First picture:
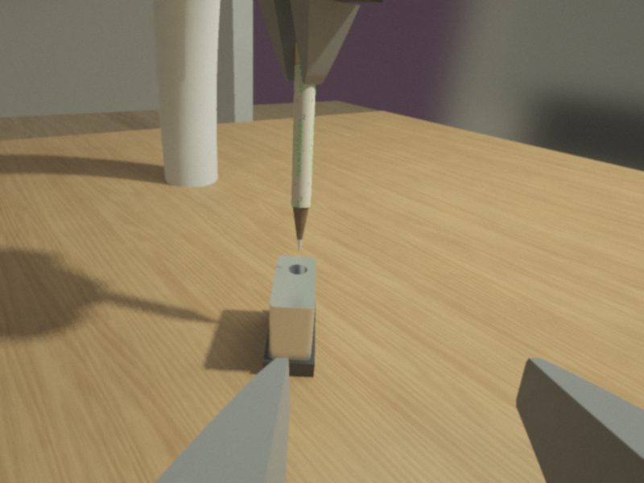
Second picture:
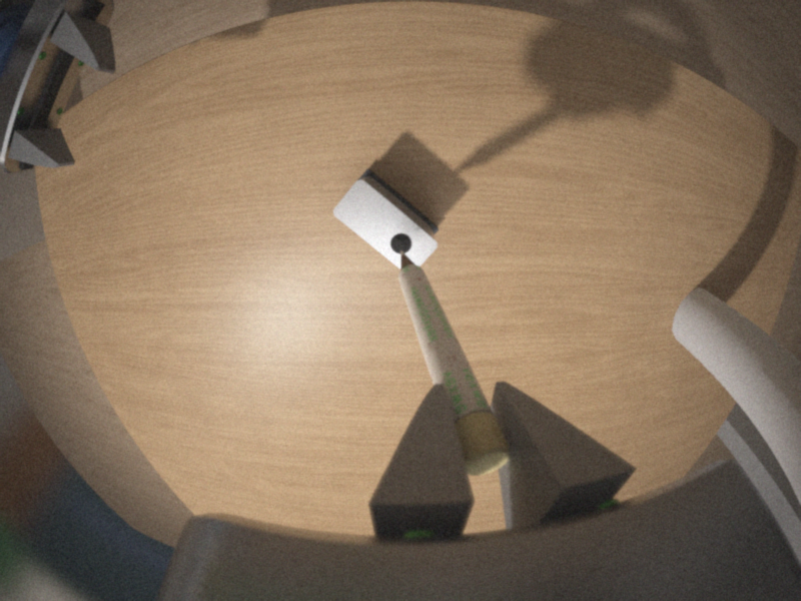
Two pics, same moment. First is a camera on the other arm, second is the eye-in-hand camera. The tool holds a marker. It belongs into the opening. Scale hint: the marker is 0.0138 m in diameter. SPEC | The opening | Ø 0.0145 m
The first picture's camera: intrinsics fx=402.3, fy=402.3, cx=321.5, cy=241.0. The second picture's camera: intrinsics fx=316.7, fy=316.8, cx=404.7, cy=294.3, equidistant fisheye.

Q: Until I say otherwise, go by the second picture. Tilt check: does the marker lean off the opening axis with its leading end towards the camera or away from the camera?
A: Towards

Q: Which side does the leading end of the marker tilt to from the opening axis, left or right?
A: Left

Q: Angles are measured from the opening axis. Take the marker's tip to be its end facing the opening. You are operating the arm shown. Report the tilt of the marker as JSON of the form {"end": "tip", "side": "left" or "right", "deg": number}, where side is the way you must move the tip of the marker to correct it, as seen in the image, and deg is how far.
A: {"end": "tip", "side": "right", "deg": 10.1}
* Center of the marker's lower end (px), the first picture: (299, 249)
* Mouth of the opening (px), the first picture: (297, 269)
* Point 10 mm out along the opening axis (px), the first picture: (298, 257)
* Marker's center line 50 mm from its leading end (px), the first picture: (301, 181)
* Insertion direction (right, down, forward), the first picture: [-0.08, 0.89, 0.45]
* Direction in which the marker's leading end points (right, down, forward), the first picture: [-0.05, 0.96, 0.27]
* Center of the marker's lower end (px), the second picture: (401, 252)
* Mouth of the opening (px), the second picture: (401, 243)
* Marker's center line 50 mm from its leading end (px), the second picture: (418, 293)
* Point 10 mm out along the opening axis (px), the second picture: (400, 247)
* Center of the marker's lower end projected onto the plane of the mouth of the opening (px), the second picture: (401, 244)
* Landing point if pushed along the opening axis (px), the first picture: (298, 268)

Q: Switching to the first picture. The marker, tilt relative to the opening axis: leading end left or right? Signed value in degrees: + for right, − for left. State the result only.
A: 1.5

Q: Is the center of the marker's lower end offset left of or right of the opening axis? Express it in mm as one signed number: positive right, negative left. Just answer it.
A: 0.3

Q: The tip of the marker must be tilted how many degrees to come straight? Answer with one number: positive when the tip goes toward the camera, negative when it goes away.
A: -11.6°

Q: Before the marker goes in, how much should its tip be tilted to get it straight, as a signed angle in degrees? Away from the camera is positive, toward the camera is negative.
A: +11.6°
